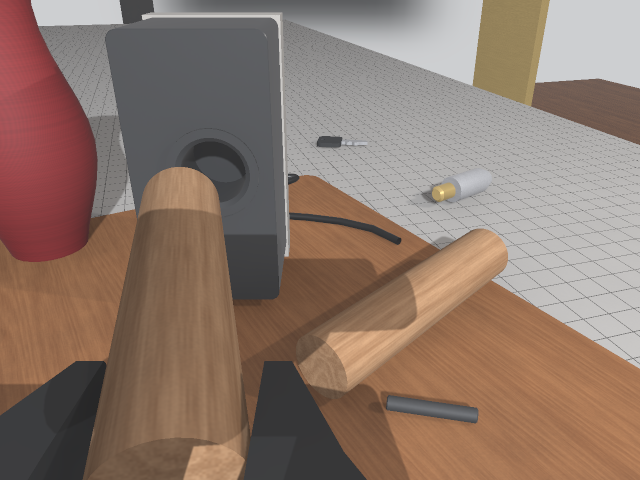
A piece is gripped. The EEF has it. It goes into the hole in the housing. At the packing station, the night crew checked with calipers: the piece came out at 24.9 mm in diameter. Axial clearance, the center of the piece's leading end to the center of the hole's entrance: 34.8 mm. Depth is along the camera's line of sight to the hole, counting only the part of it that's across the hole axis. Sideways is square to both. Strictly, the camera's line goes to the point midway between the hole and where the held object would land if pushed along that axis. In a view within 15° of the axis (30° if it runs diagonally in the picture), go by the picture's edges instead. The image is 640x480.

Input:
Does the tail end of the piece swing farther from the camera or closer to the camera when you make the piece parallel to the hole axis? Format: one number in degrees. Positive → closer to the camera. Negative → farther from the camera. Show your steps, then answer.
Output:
Tip at (181, 202)
50 mm back along its center line: (178, 276)
If it were straight, that would be at (133, 281)
The difference has a component of 21.3 px closer to the camera
At about 3.33 px/mm, that's 21.3 / 3.33 = 6.4 mm
Its tail end leans asin(6.4 / 50) = 7° that way, so its tip points farther from the camera
Answer: -7

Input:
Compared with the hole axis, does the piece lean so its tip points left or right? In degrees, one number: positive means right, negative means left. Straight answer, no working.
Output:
-10

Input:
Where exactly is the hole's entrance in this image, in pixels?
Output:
(212, 174)

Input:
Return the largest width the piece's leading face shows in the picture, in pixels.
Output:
77 px

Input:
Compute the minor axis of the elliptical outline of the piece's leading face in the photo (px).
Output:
69 px

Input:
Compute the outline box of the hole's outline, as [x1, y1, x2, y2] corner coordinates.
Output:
[179, 143, 245, 204]

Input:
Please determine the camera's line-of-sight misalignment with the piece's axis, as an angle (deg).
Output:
22 degrees

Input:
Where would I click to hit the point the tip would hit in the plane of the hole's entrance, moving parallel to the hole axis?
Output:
(202, 167)

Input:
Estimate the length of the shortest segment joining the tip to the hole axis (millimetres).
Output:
4.6 mm
